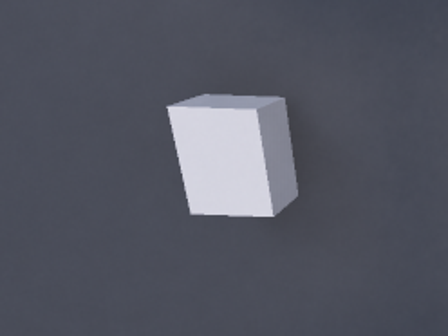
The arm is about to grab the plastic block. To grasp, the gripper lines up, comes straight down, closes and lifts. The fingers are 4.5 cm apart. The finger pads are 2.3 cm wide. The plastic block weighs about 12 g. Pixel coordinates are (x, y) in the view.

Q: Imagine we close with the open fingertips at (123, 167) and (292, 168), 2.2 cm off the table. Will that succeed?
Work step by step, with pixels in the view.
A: Way in: clear.
Between the pads: nothing. They close 0.3 cm short of it.
Answer: No.
